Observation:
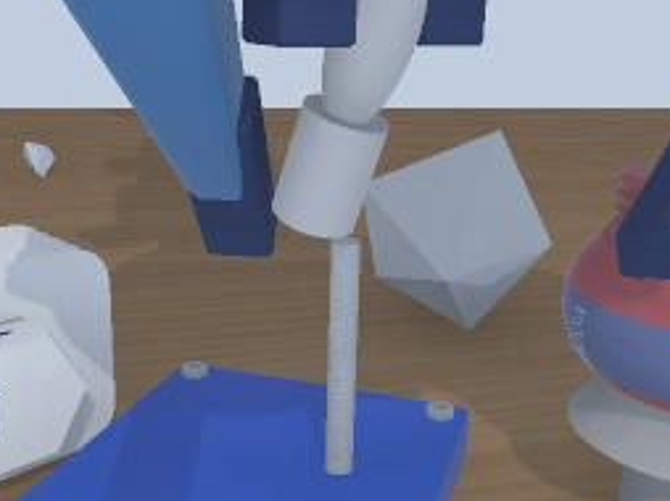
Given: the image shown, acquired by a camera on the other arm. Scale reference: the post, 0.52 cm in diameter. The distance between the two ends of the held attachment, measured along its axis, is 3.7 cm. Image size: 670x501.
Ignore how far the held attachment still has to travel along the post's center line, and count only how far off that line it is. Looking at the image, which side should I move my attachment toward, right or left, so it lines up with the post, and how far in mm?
Right, 5.1 mm

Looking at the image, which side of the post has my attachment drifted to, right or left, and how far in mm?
Left, 5.1 mm

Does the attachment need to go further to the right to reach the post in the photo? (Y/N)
Y

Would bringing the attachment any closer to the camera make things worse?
Yes

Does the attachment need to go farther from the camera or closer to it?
Farther from the camera, by 36.0 mm.

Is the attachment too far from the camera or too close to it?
Too close to the camera, by 36.0 mm.

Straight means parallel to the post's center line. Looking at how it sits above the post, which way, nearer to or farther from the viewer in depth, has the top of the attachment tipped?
Toward the viewer

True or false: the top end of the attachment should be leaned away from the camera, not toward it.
True

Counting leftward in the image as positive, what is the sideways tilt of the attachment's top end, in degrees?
-16°
